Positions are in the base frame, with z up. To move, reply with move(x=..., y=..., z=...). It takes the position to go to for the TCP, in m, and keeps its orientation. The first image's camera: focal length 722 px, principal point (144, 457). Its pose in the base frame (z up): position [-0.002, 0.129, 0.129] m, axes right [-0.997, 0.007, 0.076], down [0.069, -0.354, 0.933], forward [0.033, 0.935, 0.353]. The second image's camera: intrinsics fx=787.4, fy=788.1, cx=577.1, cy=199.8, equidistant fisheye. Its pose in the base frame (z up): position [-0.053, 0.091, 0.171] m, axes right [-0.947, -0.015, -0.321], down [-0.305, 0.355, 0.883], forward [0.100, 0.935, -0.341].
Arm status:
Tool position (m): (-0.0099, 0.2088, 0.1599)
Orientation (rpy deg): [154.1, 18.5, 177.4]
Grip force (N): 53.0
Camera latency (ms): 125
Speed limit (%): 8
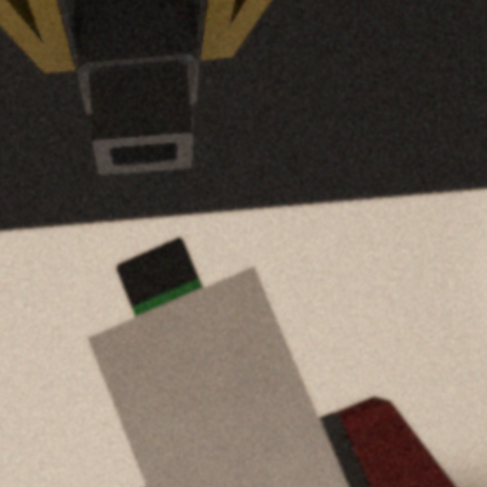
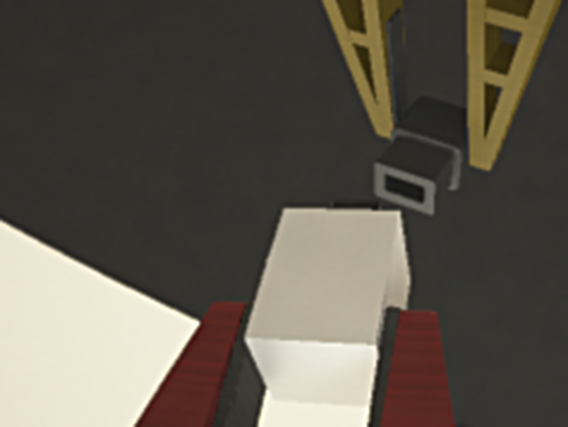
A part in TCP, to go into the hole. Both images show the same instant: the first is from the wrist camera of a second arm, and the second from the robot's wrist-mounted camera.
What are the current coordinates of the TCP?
(-0.0099, 0.2088, 0.1599)
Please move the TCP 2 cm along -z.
move(x=-0.0099, y=0.2088, z=0.1399)
